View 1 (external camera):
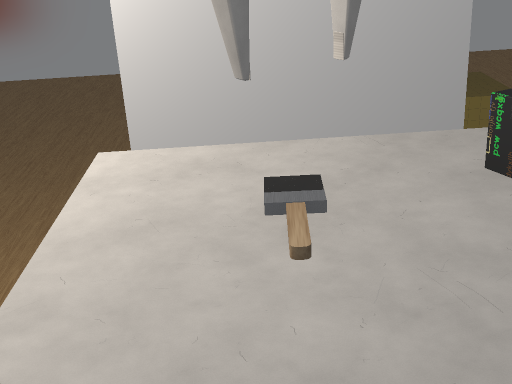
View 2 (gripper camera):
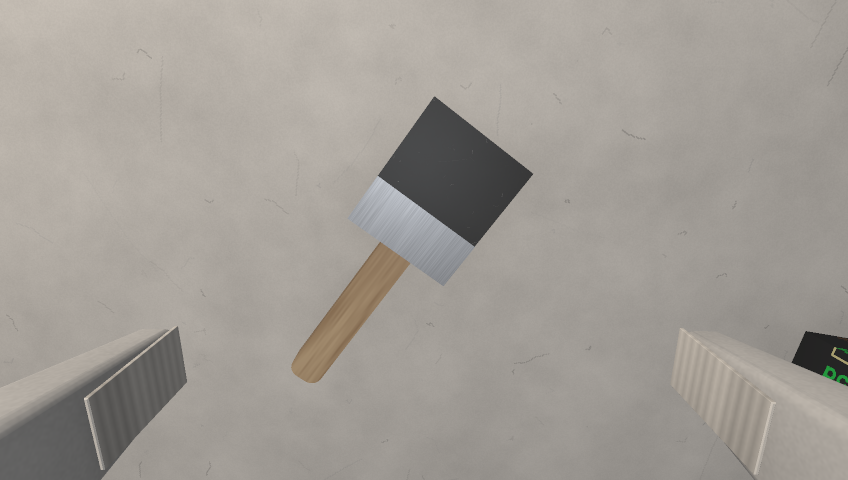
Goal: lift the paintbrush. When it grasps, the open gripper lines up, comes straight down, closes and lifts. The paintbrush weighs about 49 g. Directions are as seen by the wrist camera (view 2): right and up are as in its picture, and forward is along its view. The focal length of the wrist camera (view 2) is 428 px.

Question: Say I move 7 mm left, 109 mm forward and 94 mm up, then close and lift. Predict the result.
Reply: It slips out as the fingers close.

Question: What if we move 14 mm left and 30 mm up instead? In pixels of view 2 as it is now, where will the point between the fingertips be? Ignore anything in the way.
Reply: (362, 219)

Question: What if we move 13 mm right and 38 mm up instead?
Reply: (486, 182)
